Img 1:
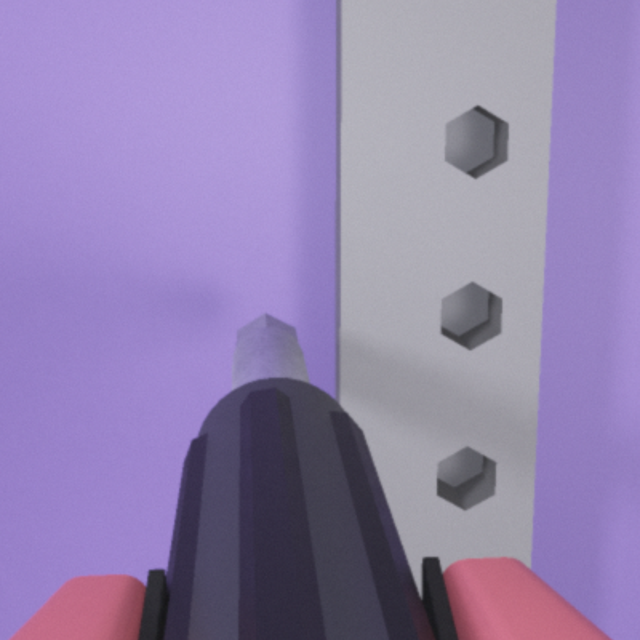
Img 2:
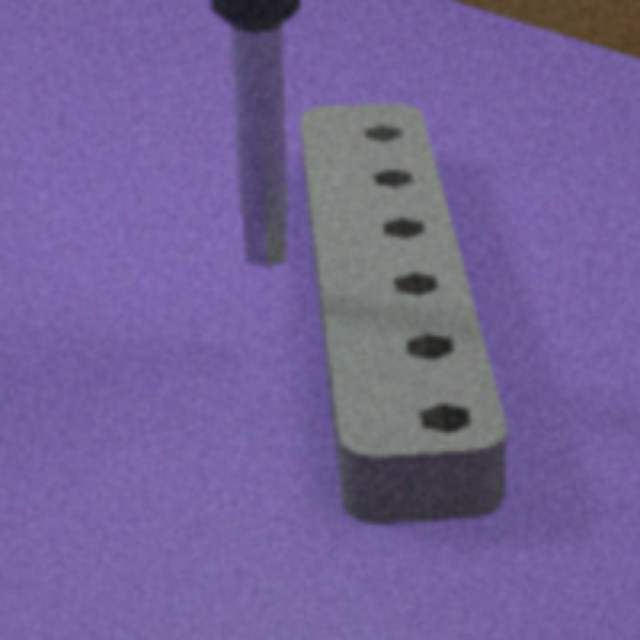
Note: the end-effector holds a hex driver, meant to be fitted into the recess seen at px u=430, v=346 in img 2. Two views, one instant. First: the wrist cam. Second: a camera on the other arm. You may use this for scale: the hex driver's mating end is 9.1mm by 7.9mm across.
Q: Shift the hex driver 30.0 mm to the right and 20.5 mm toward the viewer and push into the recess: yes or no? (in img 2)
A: Yes. It's already straight, so go ahead.

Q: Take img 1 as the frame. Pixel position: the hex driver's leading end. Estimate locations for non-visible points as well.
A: (266, 344)

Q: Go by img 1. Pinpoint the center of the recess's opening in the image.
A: (466, 478)

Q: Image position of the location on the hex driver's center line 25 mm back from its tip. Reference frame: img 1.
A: (271, 392)

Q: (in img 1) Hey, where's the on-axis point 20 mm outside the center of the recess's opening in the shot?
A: (491, 527)

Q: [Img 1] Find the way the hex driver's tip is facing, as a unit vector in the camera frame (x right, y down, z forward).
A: [-0.05, -0.25, 0.97]

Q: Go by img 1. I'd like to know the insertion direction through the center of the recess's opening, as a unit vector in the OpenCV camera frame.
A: [-0.02, -0.24, 0.97]

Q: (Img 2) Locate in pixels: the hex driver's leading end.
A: (265, 258)

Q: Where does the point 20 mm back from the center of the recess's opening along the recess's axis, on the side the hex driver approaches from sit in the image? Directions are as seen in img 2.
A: (429, 249)

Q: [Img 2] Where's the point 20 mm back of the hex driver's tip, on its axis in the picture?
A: (261, 160)

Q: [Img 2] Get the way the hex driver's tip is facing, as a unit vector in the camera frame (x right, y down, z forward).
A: [-0.04, 0.80, 0.60]

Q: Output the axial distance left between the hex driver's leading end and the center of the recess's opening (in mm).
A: 8.4

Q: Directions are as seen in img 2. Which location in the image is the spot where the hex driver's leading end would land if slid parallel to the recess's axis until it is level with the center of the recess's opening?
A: (268, 297)

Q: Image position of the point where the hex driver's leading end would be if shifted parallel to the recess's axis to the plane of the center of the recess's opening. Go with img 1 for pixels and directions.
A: (267, 332)
